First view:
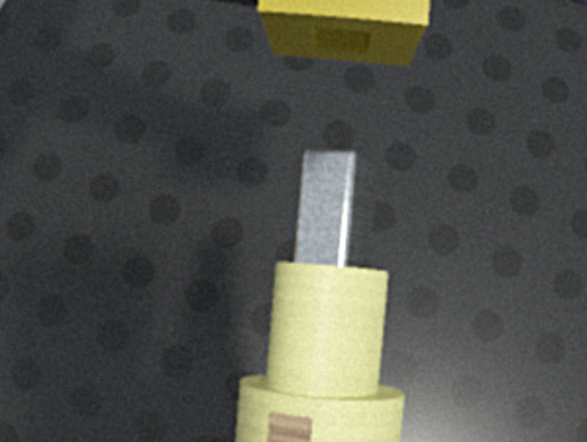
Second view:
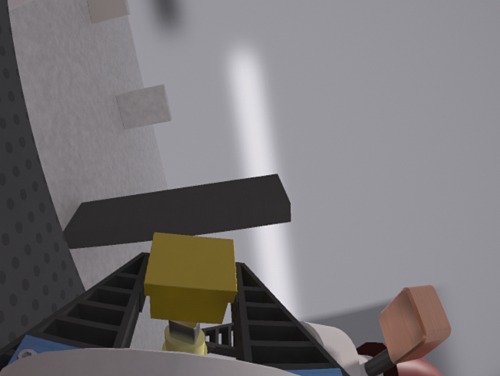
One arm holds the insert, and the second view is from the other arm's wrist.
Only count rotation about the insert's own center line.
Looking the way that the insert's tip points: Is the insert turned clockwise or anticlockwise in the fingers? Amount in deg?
anticlockwise, 18°
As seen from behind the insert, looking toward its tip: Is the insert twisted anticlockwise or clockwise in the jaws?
anticlockwise
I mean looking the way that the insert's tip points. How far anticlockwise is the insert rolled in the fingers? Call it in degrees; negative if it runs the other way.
18
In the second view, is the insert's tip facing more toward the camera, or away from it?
toward
